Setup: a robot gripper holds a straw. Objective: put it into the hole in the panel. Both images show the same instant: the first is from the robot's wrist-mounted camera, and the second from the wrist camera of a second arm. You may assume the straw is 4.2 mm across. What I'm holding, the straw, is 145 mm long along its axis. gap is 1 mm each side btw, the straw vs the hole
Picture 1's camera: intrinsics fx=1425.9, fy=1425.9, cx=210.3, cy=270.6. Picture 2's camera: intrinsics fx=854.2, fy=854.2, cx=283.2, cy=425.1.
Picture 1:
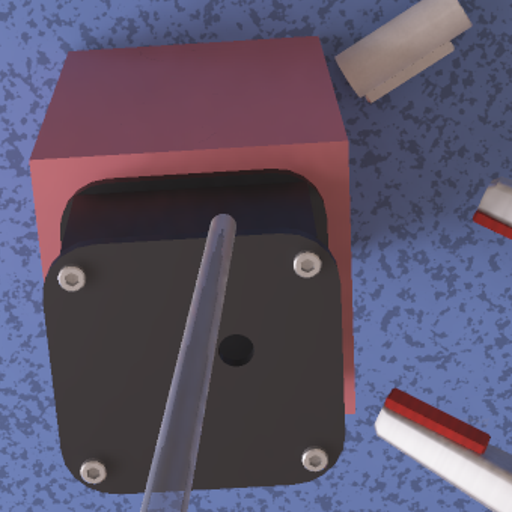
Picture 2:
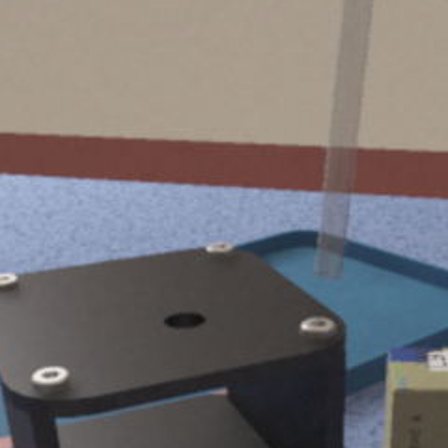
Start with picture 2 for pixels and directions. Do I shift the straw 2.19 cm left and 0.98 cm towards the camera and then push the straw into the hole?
Not yet. Swing the straw's tail end 6° left and 6° towards the camera, pivoting on its tip. Then make that move, and guide it straight in.
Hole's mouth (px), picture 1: [236, 350]
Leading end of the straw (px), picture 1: [223, 226]
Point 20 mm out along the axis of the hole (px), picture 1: [238, 407]
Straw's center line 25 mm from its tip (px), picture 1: [214, 268]
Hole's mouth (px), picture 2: [184, 320]
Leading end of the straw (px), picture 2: [328, 276]
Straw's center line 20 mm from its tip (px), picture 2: [342, 142]
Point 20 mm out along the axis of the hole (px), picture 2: [174, 182]
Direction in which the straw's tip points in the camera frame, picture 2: [-0.09, 0.91, 0.40]
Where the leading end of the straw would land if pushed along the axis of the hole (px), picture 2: [328, 292]
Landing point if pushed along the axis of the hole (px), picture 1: [223, 220]
